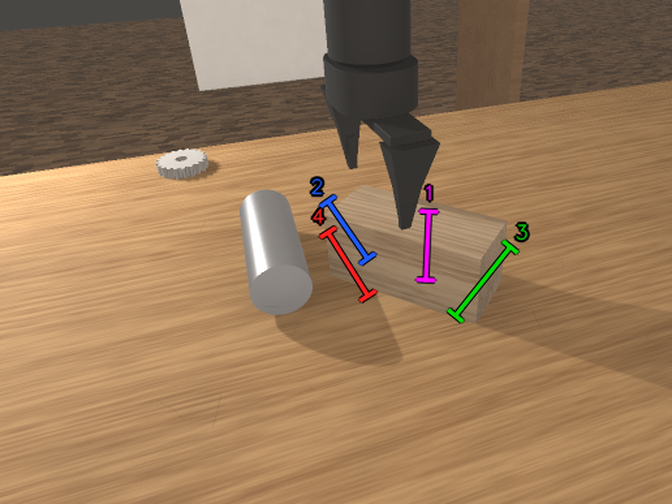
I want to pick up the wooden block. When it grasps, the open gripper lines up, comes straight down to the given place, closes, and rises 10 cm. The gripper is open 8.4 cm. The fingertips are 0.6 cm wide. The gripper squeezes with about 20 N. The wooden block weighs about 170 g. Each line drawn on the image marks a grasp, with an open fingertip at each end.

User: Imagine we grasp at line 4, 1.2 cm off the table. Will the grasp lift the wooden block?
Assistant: No.
